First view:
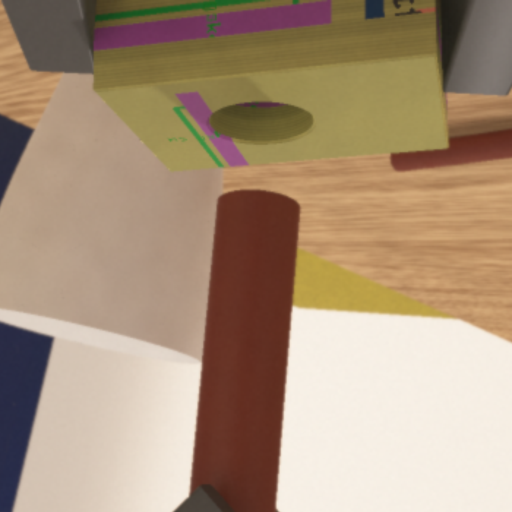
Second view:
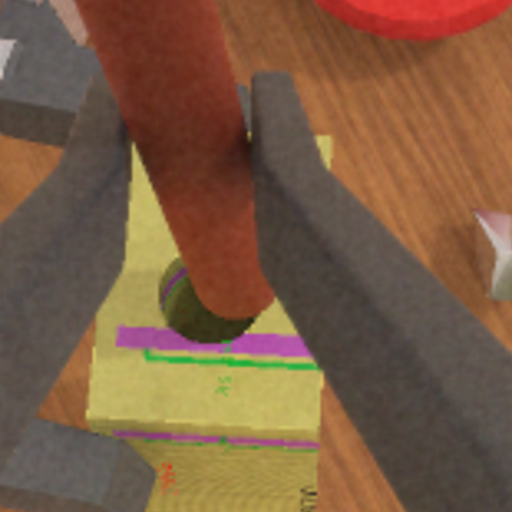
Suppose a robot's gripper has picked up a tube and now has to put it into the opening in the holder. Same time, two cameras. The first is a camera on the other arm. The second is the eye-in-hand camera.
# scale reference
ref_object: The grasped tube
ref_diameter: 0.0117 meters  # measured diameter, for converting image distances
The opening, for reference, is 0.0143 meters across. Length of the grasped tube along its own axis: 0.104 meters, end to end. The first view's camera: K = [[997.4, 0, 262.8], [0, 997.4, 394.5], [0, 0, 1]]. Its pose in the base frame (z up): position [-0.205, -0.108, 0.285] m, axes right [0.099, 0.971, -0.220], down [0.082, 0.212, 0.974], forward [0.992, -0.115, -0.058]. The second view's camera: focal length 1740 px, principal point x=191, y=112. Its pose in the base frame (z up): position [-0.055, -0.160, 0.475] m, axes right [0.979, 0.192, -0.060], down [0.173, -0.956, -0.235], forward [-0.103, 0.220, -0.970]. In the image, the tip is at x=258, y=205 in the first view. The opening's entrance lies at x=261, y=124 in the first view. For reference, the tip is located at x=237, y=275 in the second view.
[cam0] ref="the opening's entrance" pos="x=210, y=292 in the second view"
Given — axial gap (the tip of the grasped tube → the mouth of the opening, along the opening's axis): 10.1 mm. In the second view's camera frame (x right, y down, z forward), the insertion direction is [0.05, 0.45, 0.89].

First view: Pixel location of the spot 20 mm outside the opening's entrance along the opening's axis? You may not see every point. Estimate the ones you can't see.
x=261, y=267
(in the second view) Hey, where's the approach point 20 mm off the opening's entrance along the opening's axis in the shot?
x=204, y=234
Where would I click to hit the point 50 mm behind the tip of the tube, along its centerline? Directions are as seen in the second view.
x=188, y=129
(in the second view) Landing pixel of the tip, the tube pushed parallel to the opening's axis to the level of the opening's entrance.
x=239, y=303
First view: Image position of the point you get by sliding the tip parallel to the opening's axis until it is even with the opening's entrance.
x=258, y=135
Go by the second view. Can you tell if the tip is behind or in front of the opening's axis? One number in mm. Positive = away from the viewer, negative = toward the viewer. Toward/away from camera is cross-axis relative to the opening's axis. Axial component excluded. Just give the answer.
-2
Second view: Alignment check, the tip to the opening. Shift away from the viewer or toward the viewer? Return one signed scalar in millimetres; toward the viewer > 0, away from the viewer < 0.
-2
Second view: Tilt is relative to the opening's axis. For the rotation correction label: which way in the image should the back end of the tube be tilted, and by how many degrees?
Right, 5°
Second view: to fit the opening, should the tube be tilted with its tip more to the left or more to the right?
left
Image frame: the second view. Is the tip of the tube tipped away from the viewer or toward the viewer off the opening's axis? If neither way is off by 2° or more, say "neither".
Away
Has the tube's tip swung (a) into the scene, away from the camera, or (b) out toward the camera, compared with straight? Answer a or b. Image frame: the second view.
a
